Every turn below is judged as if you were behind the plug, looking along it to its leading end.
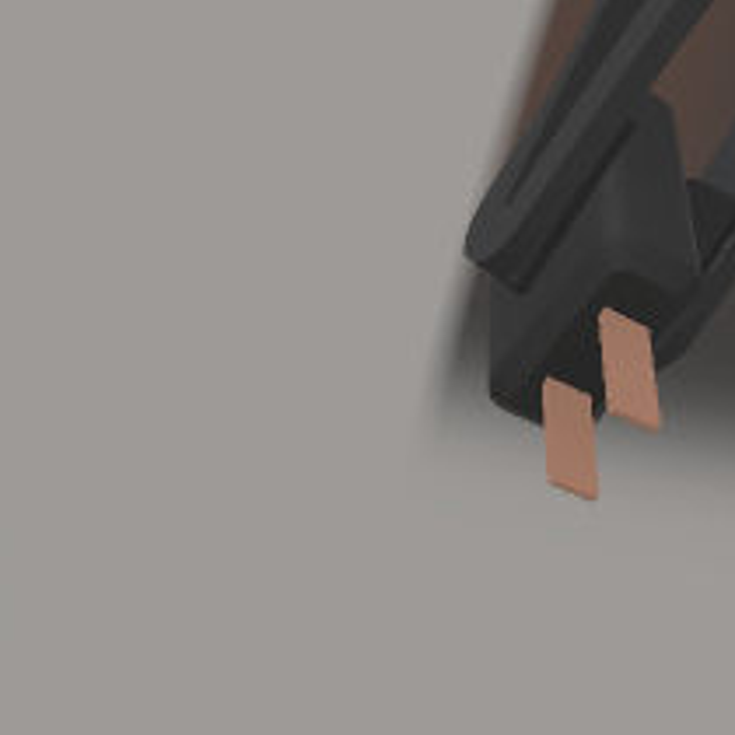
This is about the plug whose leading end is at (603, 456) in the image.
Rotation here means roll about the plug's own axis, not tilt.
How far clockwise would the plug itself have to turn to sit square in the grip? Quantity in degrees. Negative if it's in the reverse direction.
-6
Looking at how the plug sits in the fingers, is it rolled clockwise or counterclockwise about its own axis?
clockwise
